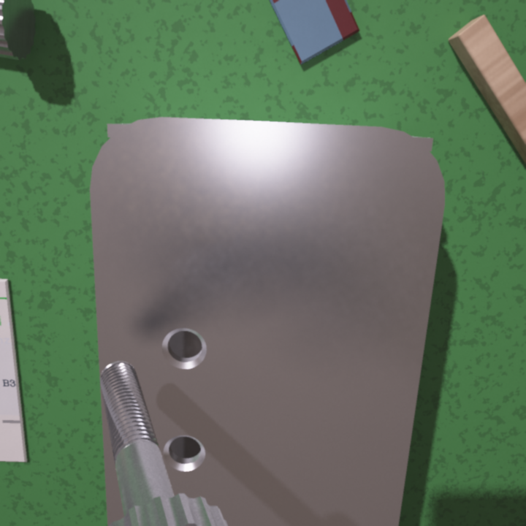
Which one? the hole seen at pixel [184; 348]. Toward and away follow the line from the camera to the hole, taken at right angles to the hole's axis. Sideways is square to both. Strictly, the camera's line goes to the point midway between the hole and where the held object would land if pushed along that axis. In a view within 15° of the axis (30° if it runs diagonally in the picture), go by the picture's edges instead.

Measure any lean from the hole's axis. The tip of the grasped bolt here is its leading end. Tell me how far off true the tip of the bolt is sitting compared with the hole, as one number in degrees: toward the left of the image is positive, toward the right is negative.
21°
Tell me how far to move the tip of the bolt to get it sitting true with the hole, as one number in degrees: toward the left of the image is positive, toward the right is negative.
-21°
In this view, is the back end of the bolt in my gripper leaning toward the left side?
No
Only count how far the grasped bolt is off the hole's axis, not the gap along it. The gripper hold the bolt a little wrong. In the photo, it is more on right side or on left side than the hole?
Left side
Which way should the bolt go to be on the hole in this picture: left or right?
right
